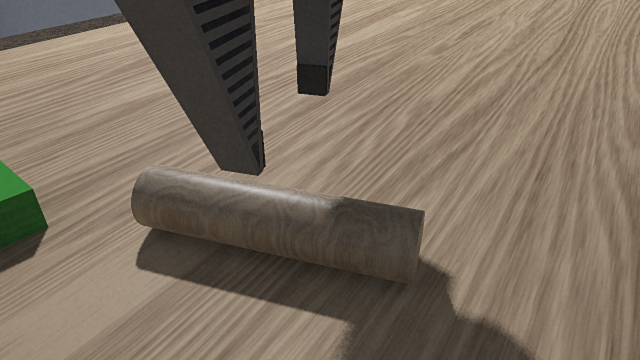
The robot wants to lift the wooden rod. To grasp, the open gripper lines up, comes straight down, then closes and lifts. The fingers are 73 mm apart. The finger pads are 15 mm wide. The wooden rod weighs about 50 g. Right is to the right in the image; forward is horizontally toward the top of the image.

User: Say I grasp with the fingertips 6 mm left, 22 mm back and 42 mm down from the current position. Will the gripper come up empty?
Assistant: No
